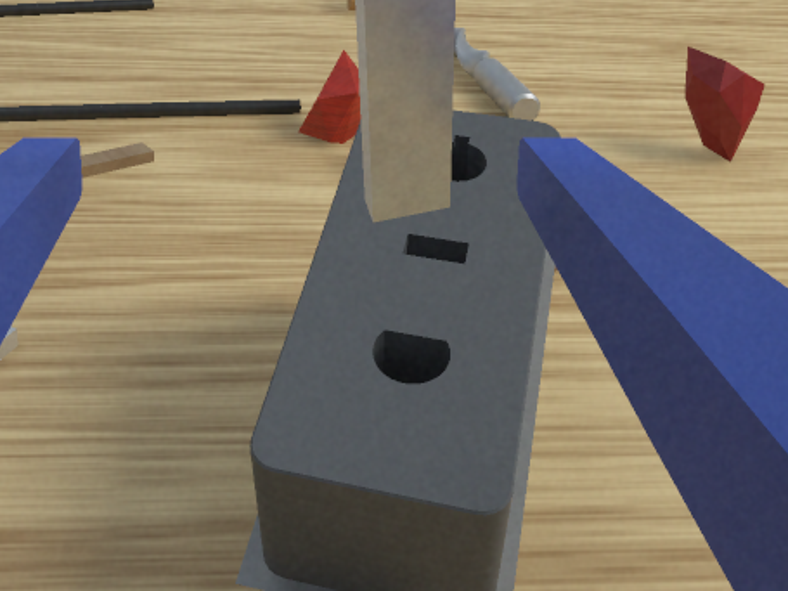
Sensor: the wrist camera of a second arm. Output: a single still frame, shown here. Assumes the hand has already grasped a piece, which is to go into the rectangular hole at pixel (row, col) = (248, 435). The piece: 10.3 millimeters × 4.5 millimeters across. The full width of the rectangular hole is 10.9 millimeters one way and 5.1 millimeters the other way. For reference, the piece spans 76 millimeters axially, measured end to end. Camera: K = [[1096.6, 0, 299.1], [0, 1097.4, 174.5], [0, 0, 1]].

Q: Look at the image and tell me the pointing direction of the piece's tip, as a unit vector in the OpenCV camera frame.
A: [0.07, 0.73, 0.68]
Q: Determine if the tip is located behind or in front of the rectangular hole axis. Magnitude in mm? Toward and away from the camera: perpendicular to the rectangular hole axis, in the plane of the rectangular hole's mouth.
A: In front, 30.1 mm
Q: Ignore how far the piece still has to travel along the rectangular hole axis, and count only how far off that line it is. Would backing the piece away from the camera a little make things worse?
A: No
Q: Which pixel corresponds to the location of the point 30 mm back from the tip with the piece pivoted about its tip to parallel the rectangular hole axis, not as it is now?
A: (414, 11)
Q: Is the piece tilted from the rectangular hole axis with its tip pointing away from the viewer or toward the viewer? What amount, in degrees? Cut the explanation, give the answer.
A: Away, 1°
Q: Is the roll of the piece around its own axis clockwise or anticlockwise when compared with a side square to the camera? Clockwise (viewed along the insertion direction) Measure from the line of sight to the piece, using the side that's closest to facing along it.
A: Anticlockwise
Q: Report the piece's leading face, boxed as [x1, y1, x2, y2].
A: [364, 184, 450, 222]
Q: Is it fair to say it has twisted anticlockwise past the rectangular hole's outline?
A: Yes
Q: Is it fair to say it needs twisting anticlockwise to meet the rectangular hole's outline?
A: No
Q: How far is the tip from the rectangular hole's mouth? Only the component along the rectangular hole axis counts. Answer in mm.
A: 39.9 mm
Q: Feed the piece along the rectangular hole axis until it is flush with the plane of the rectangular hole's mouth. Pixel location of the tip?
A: (400, 387)
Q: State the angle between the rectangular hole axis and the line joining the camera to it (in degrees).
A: 44°
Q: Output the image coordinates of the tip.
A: (407, 203)
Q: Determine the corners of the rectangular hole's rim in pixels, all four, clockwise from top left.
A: (407, 233), (469, 243), (464, 264), (402, 253)
